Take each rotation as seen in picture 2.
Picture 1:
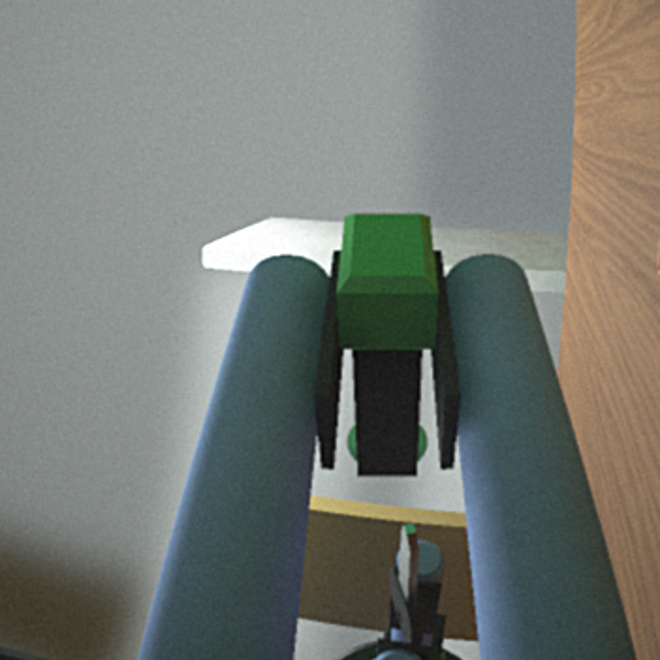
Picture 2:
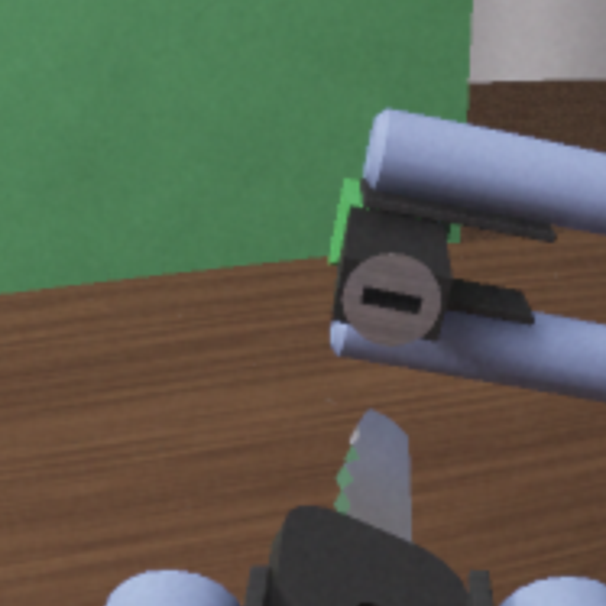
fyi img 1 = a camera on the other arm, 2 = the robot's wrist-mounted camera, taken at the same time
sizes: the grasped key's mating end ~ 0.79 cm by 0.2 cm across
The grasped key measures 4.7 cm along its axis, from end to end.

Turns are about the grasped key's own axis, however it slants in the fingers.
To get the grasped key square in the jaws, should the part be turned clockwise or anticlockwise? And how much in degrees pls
25° anticlockwise

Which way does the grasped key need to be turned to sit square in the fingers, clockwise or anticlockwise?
Anticlockwise
